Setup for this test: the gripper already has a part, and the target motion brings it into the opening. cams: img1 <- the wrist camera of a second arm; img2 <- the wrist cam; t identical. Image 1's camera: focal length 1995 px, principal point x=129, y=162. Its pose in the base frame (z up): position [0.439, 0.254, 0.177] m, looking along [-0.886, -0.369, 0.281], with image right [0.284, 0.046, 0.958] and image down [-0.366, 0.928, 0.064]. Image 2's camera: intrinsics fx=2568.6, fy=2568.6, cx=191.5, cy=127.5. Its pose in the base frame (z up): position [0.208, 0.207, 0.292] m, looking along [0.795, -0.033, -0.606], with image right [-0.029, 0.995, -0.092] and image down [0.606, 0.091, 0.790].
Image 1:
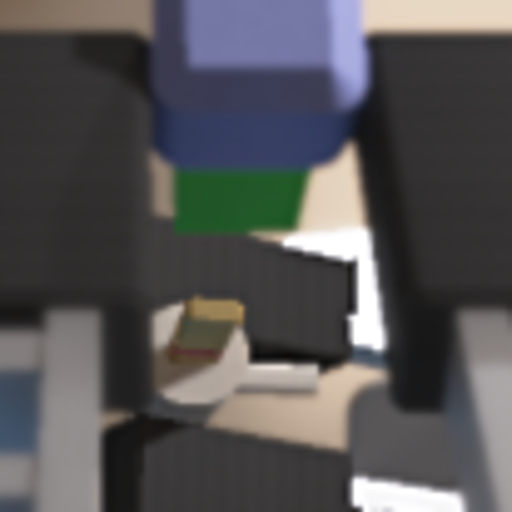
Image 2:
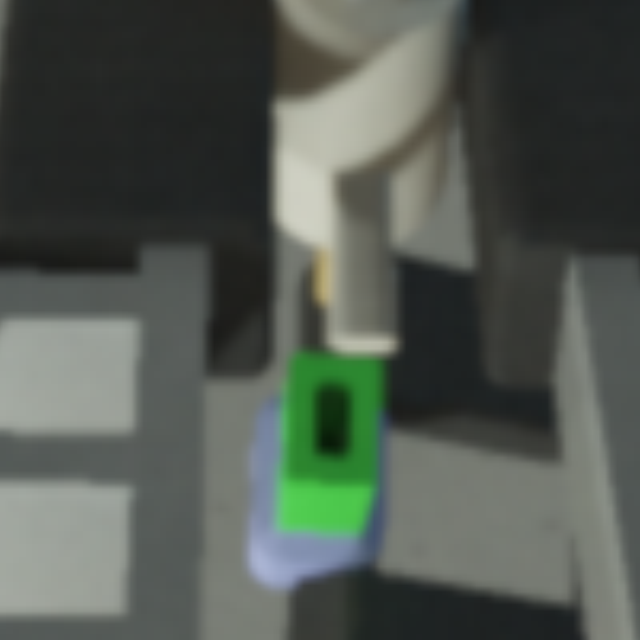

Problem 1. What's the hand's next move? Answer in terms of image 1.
Swing the part's tail end 6° to the right, pivoting on its leading end. Shift the part 1.3 mm nearer to the camera. Then slide it straight in.
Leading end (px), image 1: x=214, y=309
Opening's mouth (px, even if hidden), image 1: x=235, y=194
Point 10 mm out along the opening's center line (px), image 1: x=227, y=248
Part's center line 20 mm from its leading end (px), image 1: x=180, y=380
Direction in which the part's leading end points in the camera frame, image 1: [0.10, -0.36, -0.93]
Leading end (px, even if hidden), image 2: x=336, y=267
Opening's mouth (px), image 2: x=333, y=419
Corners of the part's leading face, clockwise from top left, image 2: x=320, y=233, x=351, y=234, x=352, y=302, x=320, y=301
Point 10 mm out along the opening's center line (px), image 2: x=343, y=372
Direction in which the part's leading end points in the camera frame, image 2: [0.00, 0.45, 0.89]
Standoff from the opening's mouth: 27.5 mm
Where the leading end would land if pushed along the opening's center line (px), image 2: x=310, y=415
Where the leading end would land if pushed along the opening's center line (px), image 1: x=232, y=174
